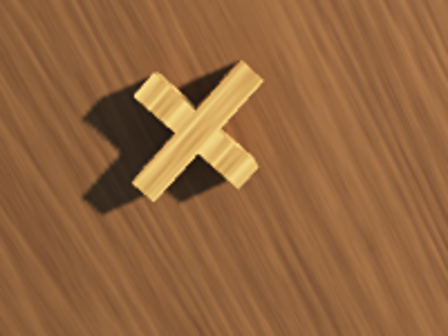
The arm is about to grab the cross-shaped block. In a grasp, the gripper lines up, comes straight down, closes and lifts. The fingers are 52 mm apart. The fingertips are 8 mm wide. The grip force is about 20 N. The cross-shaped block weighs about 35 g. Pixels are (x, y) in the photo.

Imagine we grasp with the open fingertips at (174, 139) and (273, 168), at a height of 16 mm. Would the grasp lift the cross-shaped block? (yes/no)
no
